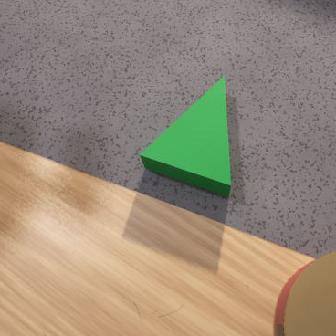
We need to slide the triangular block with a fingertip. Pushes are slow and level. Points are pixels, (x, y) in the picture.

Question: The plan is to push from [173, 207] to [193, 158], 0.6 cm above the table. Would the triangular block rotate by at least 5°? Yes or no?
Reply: No
